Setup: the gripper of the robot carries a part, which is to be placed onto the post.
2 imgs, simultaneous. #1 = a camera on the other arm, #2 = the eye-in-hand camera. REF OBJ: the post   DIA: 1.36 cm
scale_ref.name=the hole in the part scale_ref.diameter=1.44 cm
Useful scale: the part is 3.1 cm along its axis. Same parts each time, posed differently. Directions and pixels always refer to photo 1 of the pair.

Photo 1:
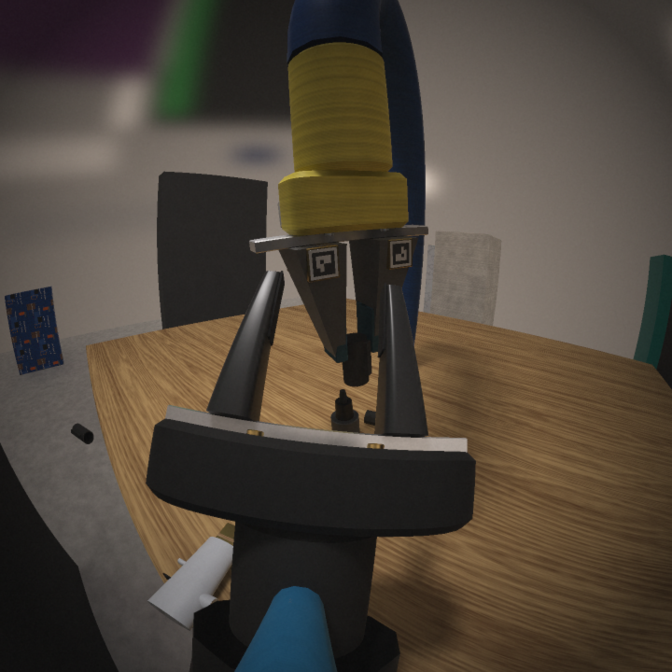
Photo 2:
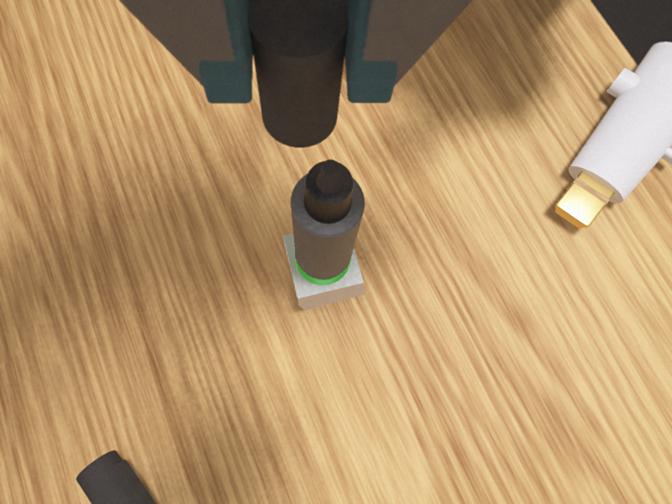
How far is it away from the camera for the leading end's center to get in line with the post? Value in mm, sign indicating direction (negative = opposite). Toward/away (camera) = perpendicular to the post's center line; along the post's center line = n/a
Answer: 4.4
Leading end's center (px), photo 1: [356, 380]
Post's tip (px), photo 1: [342, 390]

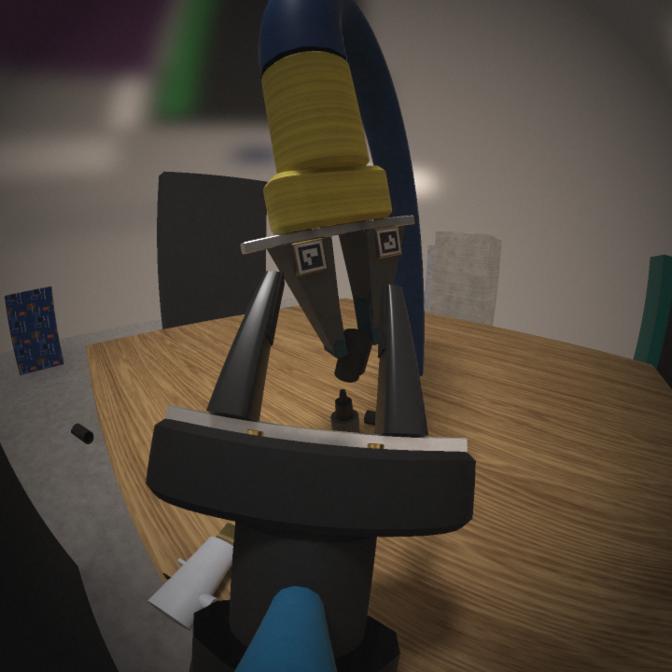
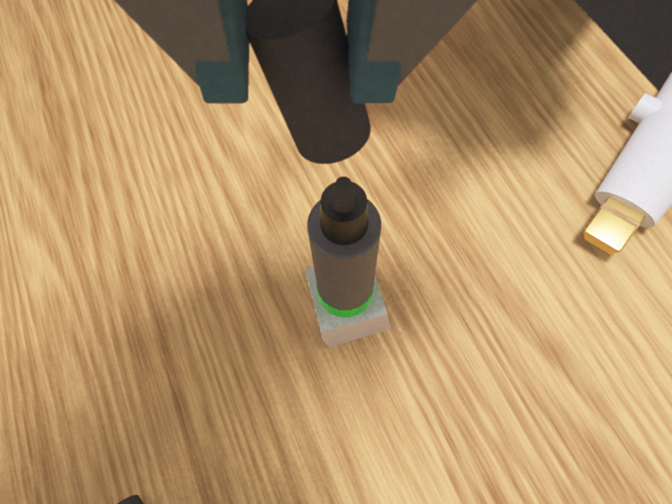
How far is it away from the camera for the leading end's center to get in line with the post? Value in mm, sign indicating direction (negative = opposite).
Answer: 3.2
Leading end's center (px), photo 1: [346, 375]
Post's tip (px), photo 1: [342, 390]

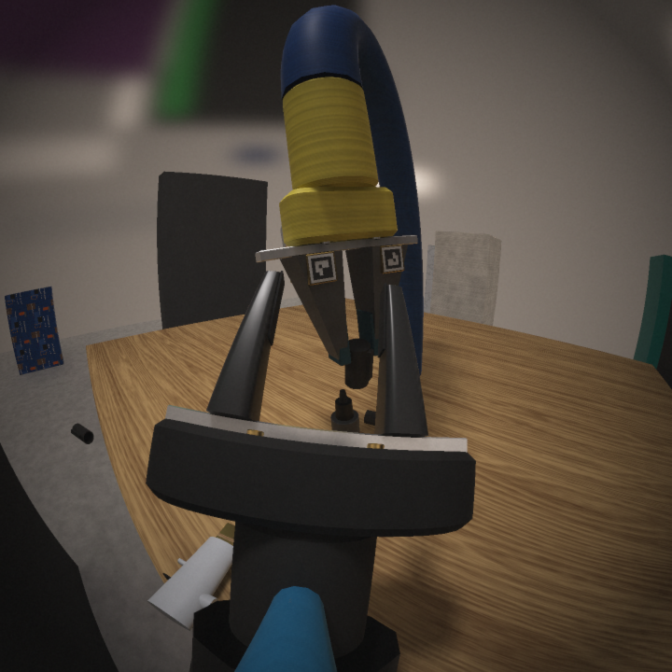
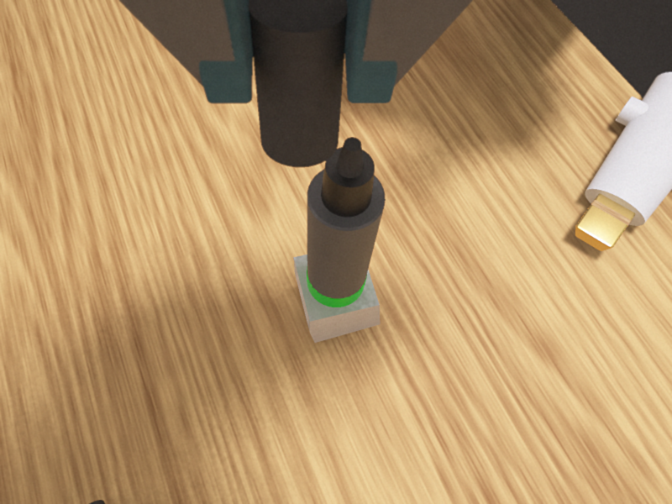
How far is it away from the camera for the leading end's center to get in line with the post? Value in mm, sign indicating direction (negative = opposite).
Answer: -6.1
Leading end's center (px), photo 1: [356, 382]
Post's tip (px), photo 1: [342, 390]

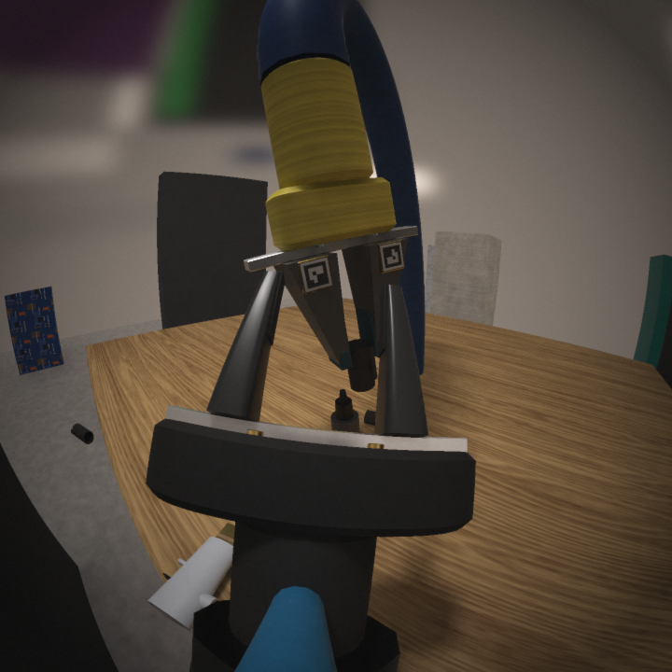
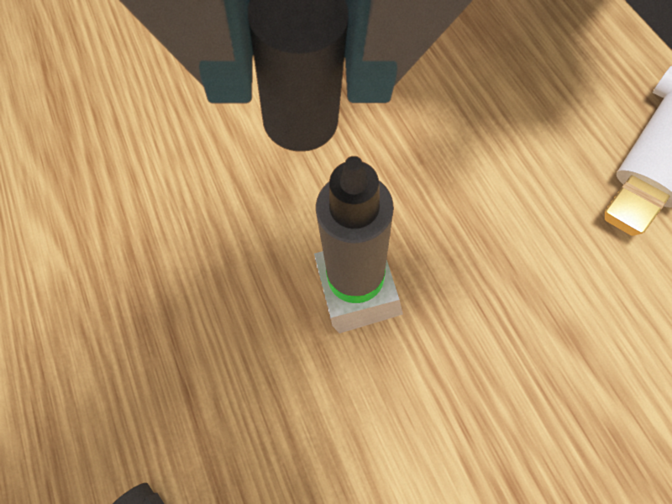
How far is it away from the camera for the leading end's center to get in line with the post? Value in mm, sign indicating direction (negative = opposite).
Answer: 3.1
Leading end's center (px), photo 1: [363, 385]
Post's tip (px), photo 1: [342, 390]

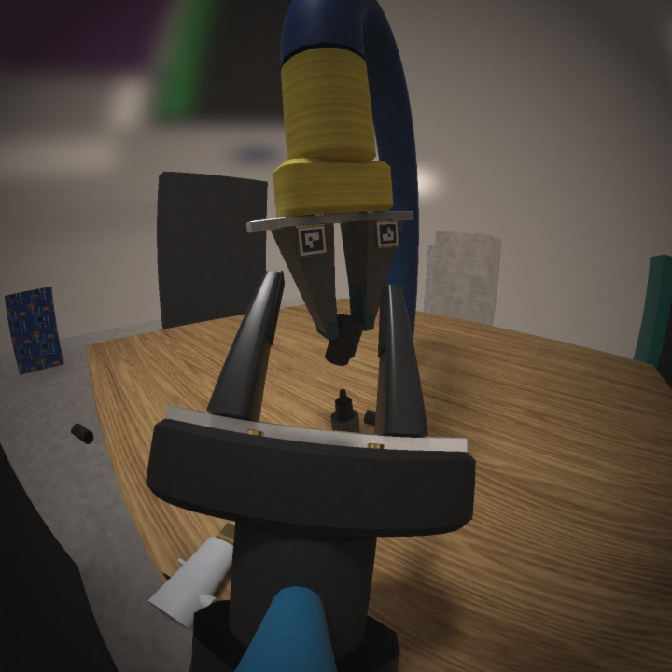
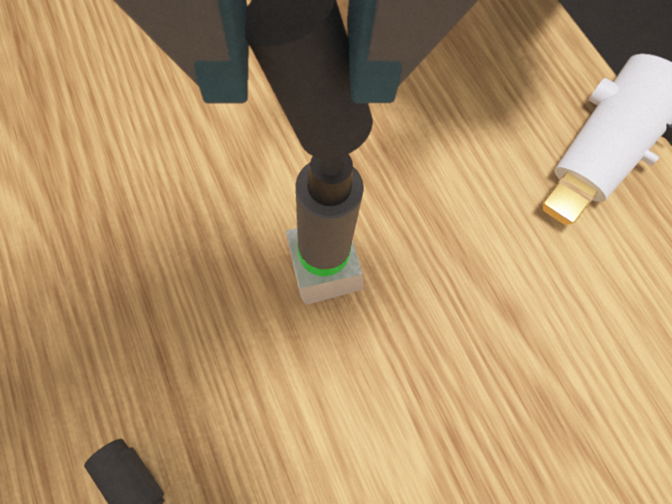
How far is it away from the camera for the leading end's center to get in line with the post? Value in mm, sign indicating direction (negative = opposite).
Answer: -7.2
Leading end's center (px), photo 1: [336, 359]
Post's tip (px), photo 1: [342, 390]
